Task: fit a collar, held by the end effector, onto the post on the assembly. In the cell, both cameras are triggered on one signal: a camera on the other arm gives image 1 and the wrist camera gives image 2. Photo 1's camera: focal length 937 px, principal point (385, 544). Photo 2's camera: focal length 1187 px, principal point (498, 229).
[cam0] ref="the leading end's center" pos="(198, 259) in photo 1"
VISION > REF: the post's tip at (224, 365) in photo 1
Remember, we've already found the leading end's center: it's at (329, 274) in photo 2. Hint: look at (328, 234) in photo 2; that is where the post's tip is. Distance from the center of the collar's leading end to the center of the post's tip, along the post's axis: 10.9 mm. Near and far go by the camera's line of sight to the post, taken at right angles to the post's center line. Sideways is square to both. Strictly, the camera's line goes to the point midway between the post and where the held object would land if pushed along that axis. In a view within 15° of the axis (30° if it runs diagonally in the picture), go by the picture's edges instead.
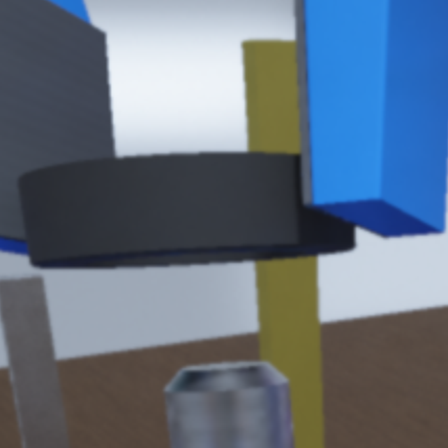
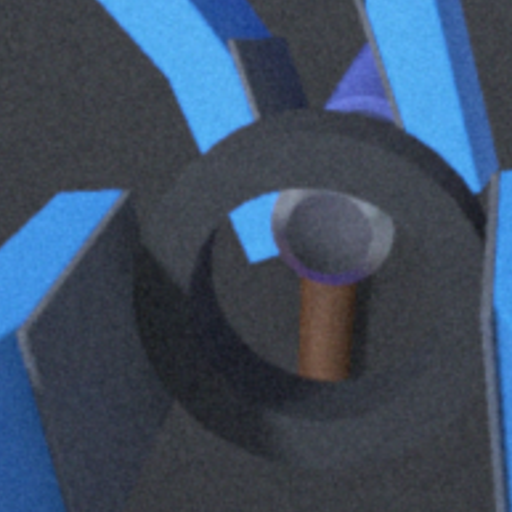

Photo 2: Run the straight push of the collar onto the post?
Yes. It's lined up and straight, so guide it straight on.
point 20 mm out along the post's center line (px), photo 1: (203, 162)
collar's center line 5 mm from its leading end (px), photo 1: (192, 207)
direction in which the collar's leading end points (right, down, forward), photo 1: [0.06, 0.96, 0.26]
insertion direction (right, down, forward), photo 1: [0.06, 0.96, 0.26]
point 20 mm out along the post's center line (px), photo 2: (291, 315)
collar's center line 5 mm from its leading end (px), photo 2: (320, 296)
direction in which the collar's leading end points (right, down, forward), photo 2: [0.03, -0.35, 0.94]
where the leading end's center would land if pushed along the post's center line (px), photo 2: (346, 234)
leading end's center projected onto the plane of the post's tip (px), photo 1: (209, 366)
